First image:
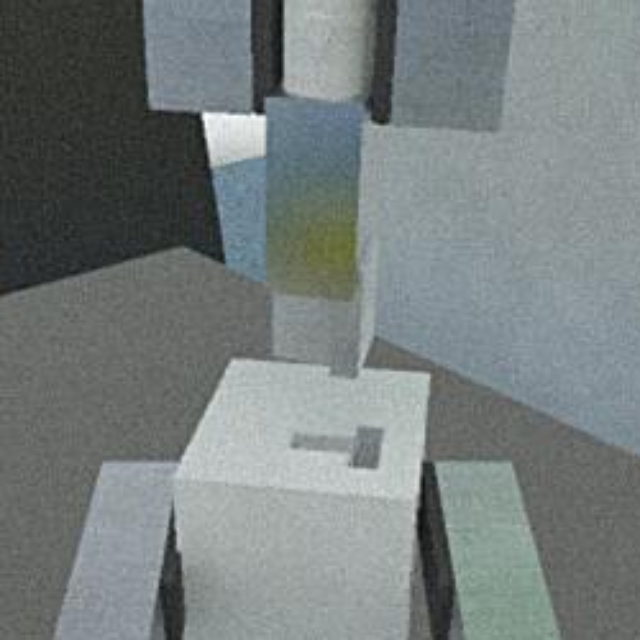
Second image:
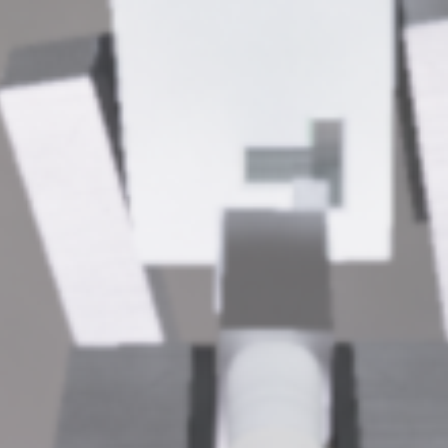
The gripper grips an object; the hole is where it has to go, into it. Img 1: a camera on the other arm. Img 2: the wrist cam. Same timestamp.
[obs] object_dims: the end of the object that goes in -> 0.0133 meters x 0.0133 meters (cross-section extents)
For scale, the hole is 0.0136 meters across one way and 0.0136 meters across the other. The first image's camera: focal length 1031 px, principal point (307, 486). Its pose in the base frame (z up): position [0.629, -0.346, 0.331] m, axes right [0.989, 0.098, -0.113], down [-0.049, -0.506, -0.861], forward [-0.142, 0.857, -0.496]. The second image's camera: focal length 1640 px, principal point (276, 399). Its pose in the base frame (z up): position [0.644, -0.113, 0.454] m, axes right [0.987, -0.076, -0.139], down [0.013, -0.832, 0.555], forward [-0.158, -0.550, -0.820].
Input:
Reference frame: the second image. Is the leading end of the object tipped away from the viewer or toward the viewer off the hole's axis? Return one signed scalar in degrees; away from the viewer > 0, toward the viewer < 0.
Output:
-2
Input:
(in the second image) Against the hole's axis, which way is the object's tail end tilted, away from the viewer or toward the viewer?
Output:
Away
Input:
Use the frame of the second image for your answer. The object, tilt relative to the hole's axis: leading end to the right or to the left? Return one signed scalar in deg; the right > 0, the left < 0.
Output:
-1
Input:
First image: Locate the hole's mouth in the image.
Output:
(337, 441)
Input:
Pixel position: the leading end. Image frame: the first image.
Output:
(320, 355)
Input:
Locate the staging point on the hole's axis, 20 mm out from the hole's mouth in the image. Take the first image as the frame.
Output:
(340, 319)
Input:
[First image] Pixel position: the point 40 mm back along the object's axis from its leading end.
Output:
(330, 64)
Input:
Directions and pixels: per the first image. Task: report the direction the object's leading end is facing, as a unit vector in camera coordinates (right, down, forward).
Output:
[-0.02, 0.83, 0.56]
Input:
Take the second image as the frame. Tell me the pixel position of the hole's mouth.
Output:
(293, 167)
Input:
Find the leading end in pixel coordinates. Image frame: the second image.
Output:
(271, 223)
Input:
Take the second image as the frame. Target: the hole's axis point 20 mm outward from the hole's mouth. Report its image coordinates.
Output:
(293, 241)
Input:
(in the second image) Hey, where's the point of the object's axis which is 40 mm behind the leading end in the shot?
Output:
(273, 417)
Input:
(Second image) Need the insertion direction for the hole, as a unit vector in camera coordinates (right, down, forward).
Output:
[0.01, -0.57, 0.82]
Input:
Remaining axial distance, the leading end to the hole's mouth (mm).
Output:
14.4 mm
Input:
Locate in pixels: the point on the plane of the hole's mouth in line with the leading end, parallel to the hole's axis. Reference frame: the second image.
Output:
(272, 171)
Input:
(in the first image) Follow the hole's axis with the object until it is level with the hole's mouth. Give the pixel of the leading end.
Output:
(318, 441)
